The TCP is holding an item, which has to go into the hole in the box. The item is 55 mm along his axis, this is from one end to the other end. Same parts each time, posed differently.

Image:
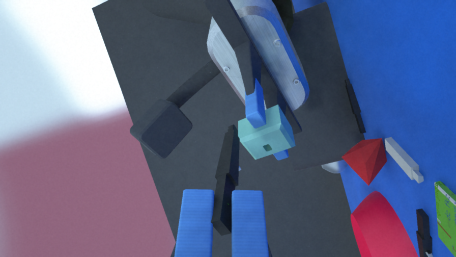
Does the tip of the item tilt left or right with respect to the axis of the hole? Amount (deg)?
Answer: right, 2°
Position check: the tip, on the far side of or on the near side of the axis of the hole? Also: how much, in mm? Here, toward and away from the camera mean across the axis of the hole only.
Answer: near side, 17.8 mm
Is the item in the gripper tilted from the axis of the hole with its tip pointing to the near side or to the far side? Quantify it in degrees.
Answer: far side, 11°
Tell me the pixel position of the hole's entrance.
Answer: (267, 147)

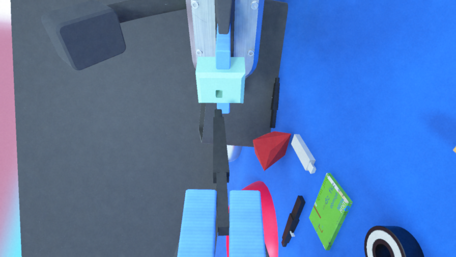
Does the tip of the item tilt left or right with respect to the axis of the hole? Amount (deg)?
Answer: left, 4°
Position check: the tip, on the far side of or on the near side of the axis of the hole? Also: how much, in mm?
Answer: near side, 3.2 mm
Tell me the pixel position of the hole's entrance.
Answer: (219, 94)

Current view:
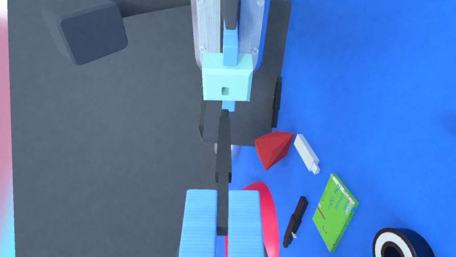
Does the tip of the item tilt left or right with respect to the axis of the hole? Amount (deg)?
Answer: 0°
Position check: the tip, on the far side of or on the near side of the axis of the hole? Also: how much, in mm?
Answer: 0.0 mm
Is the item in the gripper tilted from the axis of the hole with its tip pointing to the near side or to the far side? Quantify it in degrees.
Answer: 0°
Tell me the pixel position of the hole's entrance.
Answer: (225, 91)

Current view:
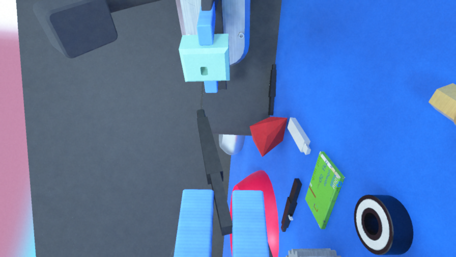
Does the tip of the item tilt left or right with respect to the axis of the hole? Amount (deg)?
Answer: left, 13°
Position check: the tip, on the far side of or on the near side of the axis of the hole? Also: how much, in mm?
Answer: far side, 3.8 mm
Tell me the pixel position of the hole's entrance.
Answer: (204, 71)

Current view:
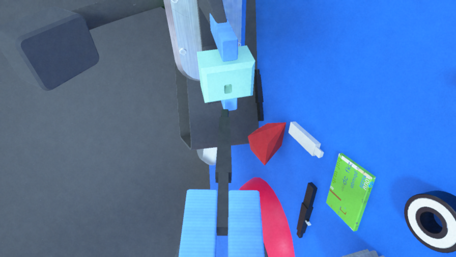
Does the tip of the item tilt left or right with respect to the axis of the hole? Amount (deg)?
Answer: right, 13°
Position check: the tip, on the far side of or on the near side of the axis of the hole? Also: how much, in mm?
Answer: far side, 5.7 mm
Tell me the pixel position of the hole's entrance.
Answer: (228, 89)

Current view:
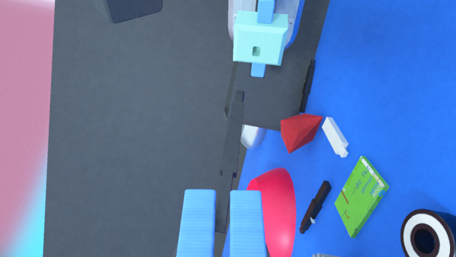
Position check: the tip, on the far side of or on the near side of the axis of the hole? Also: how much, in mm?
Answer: far side, 3.1 mm
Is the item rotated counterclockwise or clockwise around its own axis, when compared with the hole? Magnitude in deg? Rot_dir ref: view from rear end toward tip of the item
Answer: 0°
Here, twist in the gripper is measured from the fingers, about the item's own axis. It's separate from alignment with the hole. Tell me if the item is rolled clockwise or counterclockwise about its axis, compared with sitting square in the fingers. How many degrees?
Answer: counterclockwise, 3°
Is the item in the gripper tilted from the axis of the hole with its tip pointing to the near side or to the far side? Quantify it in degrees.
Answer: near side, 17°
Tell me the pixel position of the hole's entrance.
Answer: (256, 51)

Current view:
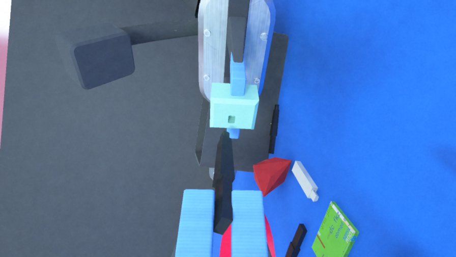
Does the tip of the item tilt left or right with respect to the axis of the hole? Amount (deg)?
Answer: 0°
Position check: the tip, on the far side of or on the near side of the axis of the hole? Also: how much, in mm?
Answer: far side, 0.3 mm
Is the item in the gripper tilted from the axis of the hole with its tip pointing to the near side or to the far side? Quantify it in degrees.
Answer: far side, 13°
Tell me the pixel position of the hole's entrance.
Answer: (231, 119)

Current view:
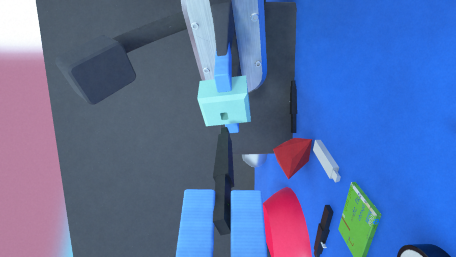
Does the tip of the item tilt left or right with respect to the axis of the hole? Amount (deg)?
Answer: right, 1°
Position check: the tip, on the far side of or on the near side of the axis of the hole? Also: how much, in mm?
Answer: far side, 1.3 mm
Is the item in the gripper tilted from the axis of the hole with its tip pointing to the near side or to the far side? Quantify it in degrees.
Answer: far side, 15°
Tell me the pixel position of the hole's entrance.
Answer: (224, 116)
